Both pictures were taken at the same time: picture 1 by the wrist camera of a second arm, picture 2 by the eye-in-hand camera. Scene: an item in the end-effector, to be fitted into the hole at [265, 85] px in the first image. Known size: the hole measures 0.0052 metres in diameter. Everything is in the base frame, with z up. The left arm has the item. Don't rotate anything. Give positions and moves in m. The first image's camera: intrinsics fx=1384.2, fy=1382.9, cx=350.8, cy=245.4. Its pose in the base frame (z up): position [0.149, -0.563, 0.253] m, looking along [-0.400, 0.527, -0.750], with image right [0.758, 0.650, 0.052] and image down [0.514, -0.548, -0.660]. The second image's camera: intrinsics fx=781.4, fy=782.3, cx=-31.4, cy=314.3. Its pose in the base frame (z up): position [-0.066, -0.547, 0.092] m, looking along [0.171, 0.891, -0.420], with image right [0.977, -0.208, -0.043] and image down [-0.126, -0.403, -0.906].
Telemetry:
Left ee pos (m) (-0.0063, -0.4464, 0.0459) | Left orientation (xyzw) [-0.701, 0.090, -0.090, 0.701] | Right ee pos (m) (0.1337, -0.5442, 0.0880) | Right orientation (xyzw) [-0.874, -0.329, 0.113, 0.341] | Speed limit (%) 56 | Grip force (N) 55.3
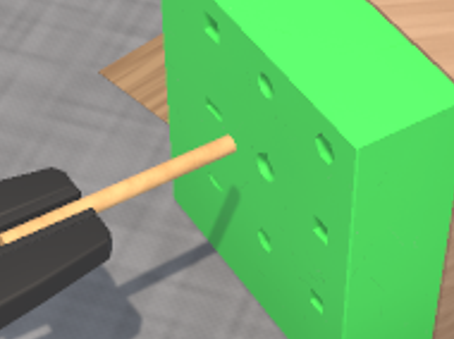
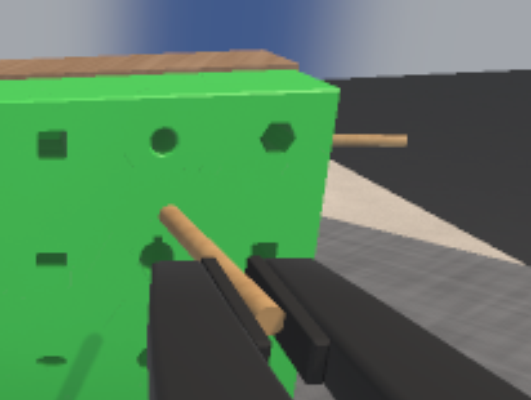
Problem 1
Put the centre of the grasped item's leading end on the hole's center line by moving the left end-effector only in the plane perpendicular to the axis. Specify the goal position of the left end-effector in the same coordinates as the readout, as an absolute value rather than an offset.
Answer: (-0.0065, -0.4464, 0.0582)
